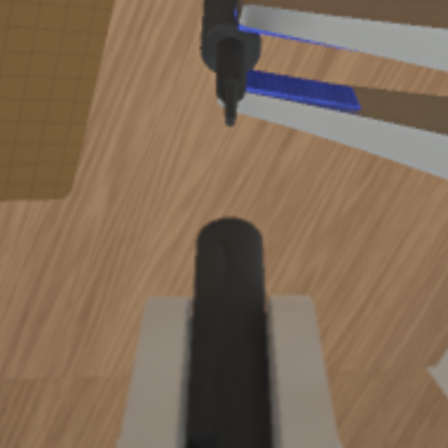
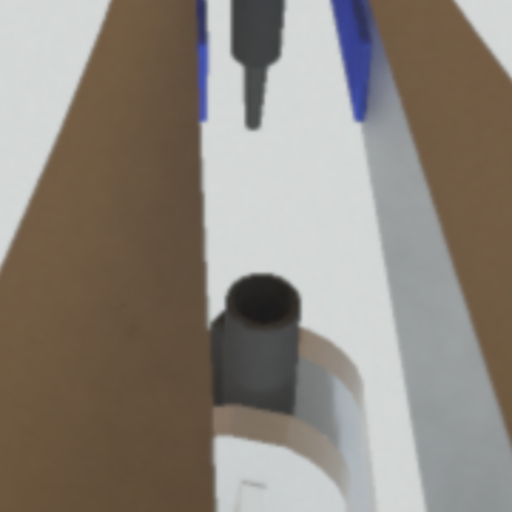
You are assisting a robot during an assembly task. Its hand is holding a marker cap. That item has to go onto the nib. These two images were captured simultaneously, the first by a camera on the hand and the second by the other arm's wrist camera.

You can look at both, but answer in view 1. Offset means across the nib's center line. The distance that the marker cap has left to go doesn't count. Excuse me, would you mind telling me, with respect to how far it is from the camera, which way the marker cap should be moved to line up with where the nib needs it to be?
Nearer the camera
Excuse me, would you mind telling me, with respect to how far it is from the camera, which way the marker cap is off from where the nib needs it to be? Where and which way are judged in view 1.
Too far from the camera
